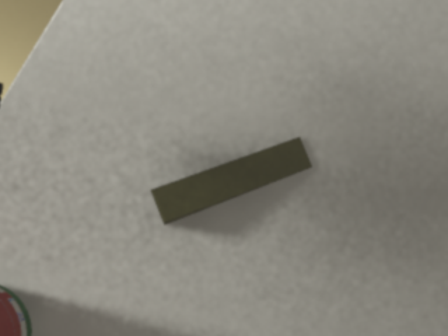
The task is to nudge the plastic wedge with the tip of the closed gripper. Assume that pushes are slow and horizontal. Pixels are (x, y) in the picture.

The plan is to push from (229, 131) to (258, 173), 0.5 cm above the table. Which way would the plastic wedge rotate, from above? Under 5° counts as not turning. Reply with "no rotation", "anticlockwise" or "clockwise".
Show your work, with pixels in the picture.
In the picture, it goes mostly down.
The center of mass is at (213, 187).
The push's line passes right of the center of mass.
Pushing down, right of the center of mass, turns it clockwise.
Answer: clockwise
